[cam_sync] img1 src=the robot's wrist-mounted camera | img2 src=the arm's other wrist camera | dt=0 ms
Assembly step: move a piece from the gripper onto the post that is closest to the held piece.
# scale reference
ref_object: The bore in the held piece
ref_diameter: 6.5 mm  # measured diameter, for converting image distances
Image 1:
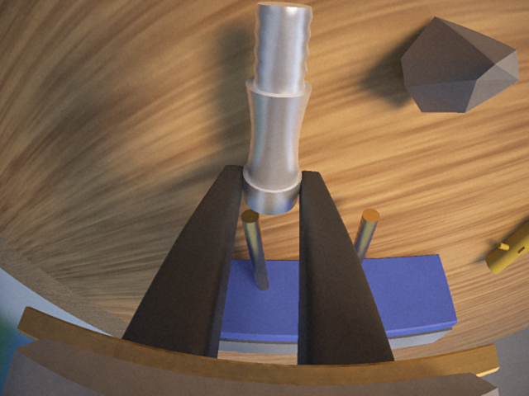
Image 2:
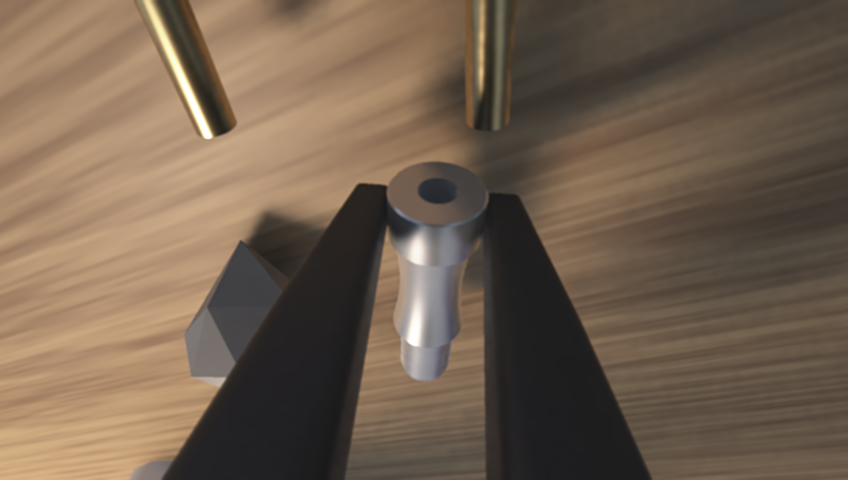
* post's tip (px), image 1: [250, 216]
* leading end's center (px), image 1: [270, 195]
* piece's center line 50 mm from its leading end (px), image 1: [283, 14]
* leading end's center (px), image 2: [437, 190]
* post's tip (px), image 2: [487, 119]
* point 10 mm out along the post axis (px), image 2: [486, 176]
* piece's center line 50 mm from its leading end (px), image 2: [425, 356]
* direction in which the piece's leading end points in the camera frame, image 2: [0.04, -0.70, -0.71]
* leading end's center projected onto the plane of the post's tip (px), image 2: [433, 127]
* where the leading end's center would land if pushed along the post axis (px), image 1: [272, 219]
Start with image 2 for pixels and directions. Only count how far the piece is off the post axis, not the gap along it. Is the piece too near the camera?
Yes
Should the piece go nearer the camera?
No
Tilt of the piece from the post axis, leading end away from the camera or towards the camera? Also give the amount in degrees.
towards, 1 degree
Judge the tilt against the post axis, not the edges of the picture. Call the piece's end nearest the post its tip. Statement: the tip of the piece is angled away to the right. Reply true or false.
true
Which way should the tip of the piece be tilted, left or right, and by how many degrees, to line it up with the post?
Left, 7 degrees
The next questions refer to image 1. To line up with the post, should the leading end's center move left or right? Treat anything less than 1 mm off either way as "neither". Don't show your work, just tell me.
left
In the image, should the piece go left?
Yes
